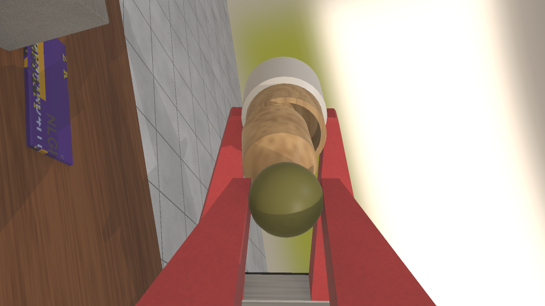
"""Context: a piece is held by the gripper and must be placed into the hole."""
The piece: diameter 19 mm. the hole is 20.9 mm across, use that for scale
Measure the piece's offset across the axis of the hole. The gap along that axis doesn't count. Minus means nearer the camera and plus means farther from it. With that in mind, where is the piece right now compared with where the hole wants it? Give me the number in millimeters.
-2.3 mm

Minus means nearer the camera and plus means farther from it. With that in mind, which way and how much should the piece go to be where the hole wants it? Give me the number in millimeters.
+2.3 mm

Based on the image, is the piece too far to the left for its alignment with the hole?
Yes

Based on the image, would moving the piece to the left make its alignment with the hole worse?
Yes

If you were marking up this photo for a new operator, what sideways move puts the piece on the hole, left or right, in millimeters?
Right, 3.0 mm

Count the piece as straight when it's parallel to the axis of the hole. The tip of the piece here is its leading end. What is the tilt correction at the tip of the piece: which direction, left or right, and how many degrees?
Right, 4°
